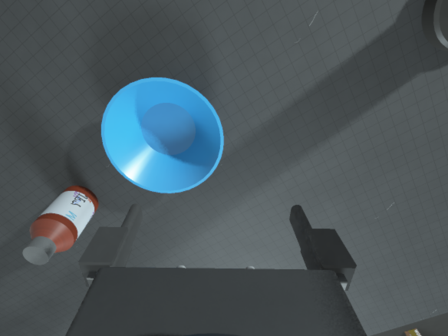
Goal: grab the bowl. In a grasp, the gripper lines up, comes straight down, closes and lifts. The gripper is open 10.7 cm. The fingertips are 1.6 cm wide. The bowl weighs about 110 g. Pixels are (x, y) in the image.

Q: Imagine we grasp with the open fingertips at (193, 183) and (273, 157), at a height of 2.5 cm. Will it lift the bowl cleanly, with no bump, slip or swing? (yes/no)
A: no
